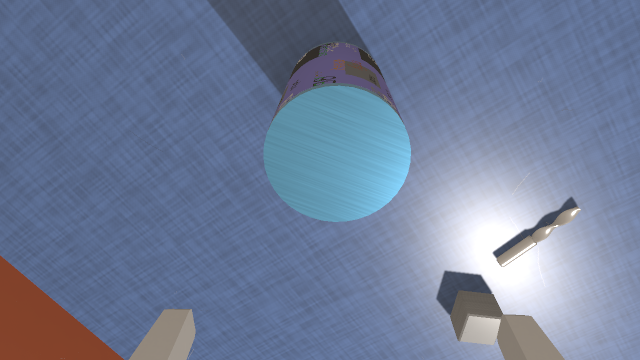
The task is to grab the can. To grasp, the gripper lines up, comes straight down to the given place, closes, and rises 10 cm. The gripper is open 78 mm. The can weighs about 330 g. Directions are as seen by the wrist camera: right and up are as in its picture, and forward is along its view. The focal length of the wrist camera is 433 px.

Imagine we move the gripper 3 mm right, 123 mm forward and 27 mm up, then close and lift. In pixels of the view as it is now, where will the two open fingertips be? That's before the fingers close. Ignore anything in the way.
(266, 196) and (410, 198)

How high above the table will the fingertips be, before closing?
95 mm

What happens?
It slips out as the fingers close.
